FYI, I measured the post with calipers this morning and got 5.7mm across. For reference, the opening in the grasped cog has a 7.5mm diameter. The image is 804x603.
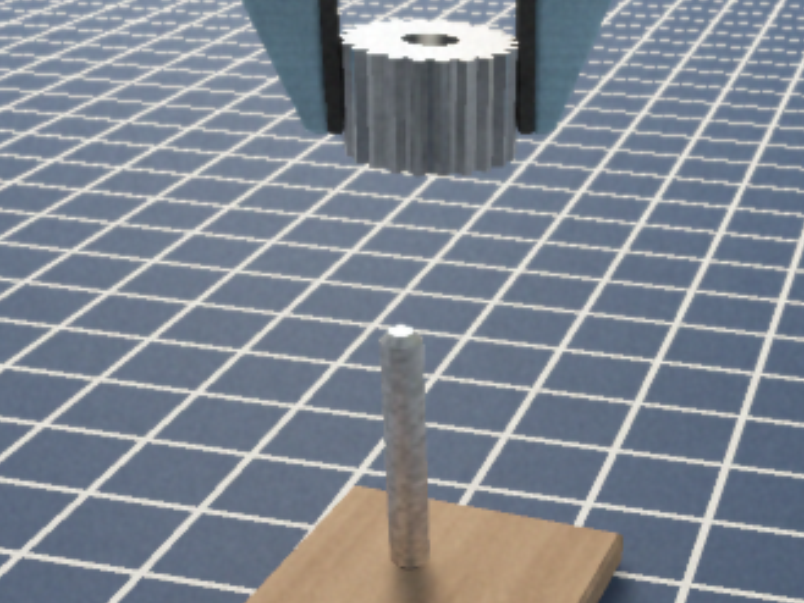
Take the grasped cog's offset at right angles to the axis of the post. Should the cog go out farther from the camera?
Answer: No
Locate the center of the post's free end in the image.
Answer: [400, 331]
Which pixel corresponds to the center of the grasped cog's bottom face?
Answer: [430, 150]
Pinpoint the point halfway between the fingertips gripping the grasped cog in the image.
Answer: [431, 128]
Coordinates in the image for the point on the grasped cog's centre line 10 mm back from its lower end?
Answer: [430, 71]
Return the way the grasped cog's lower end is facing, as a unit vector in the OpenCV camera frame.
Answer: [-0.06, 0.84, 0.54]
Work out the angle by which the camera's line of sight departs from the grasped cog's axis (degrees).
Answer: 74°
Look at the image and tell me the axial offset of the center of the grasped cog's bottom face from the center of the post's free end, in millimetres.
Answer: 19.5 mm
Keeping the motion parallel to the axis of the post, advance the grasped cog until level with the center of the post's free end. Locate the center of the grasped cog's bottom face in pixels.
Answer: [434, 293]
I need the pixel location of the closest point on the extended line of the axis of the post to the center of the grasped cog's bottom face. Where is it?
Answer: [394, 181]
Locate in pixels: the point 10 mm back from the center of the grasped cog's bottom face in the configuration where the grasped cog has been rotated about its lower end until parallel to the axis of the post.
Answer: [428, 71]
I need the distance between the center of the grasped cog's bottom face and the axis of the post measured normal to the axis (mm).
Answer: 13.5 mm
